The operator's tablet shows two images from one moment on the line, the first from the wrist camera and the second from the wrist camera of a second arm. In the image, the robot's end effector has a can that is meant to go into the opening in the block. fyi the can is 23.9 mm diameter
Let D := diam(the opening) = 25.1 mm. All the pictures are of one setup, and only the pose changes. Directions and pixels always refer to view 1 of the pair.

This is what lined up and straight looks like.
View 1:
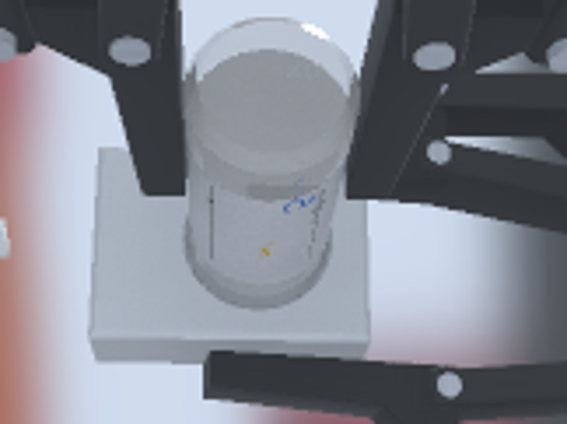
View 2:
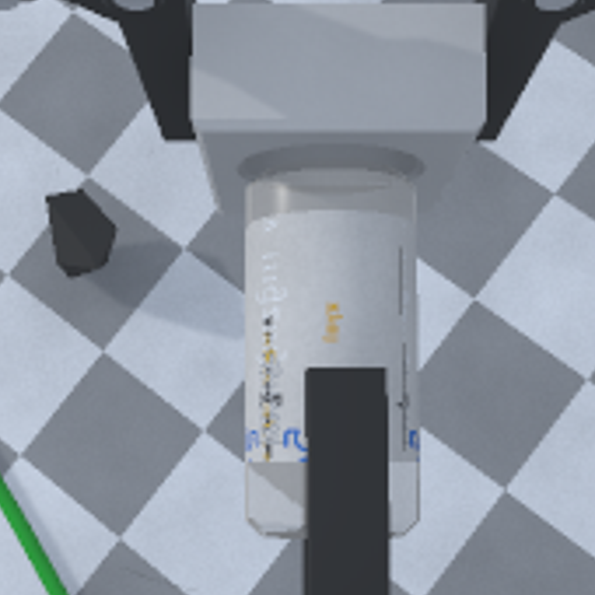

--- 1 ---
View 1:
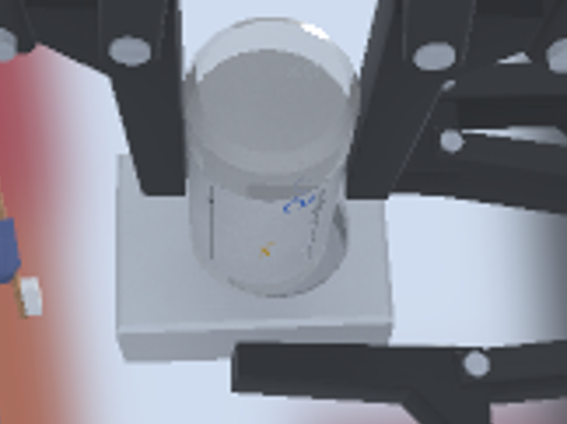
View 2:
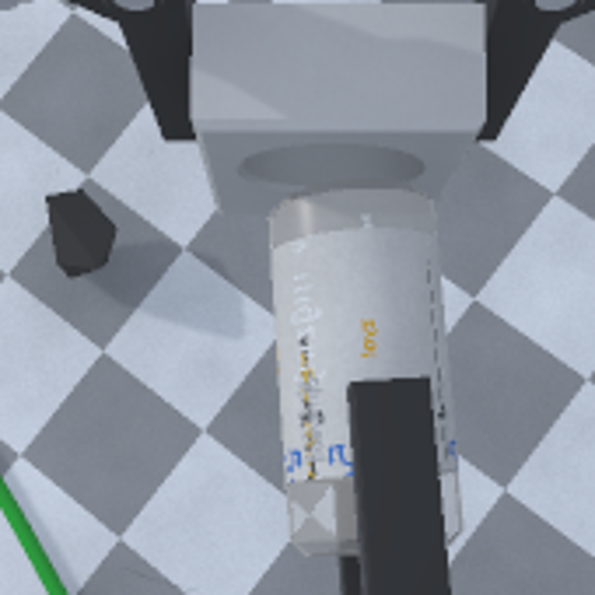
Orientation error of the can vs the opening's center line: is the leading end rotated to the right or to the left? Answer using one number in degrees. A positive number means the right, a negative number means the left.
-3.0
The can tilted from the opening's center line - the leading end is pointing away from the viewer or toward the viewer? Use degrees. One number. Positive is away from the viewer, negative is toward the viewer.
3.7
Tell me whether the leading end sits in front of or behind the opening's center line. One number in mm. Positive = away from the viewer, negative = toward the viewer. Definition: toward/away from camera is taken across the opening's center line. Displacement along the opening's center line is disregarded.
-3
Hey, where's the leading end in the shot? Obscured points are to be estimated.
[258, 236]
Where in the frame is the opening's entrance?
[276, 230]

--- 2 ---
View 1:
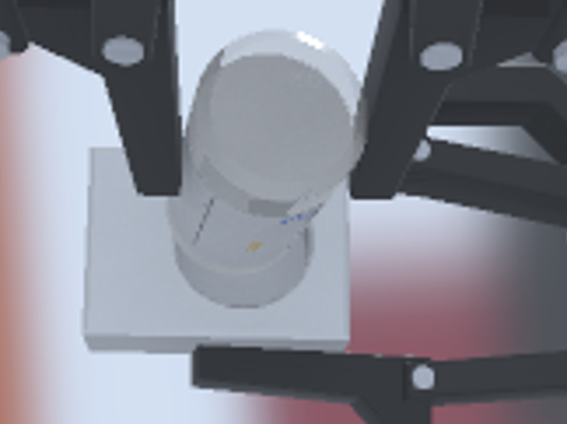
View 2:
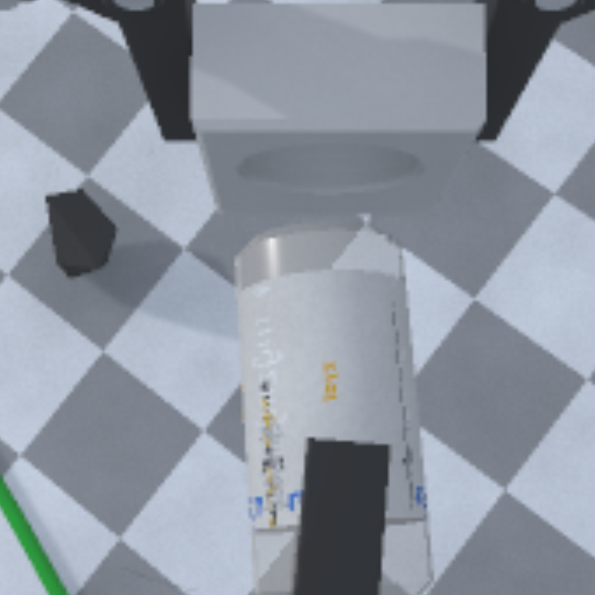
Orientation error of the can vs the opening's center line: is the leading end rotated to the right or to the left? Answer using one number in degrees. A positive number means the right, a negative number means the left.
-6.6
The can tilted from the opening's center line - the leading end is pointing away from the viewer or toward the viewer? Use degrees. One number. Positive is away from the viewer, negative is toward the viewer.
3.3
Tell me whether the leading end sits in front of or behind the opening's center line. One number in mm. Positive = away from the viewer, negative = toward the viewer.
2
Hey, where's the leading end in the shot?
[232, 211]
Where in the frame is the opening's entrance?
[243, 239]

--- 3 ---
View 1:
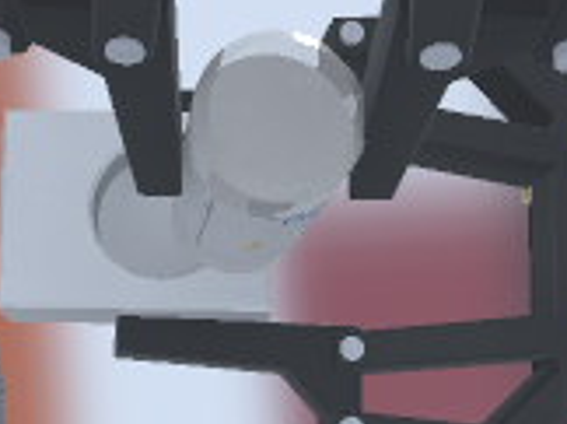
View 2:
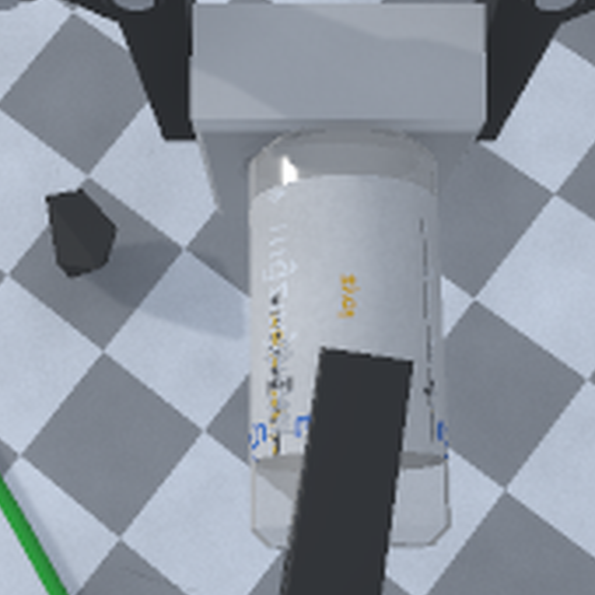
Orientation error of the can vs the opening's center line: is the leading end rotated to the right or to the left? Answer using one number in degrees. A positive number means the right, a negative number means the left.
-6.5
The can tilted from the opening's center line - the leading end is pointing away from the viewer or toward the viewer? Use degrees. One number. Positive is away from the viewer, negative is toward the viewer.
1.2
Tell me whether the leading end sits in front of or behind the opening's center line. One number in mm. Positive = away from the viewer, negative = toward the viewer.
-2
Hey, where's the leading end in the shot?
[235, 210]
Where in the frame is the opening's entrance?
[162, 206]
